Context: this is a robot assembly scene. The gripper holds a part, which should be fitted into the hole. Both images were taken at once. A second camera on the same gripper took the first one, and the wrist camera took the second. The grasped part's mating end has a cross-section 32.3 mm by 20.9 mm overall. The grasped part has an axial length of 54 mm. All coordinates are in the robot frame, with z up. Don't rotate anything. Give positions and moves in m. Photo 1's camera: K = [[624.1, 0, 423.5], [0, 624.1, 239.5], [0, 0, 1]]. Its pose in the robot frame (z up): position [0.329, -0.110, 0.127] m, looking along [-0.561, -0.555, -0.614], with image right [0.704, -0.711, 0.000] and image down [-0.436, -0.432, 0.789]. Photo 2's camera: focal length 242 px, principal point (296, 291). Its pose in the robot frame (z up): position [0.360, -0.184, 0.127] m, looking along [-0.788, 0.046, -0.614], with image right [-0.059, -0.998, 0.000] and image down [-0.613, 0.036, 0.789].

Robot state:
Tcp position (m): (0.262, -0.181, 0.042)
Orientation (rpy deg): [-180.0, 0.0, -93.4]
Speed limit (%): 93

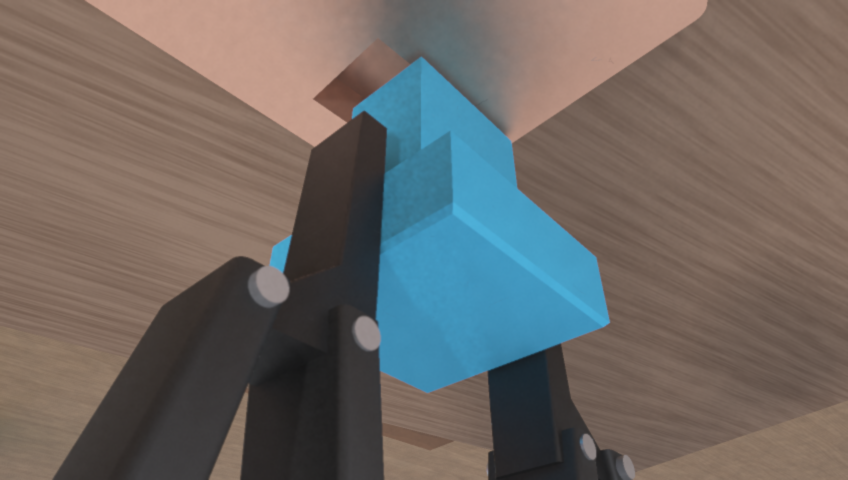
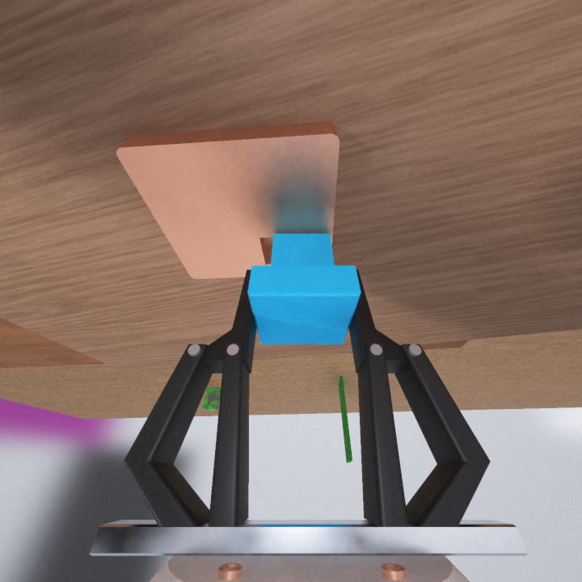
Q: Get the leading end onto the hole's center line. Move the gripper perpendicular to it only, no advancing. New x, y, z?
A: (0.258, -0.174, 0.042)
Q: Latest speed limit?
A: 93%
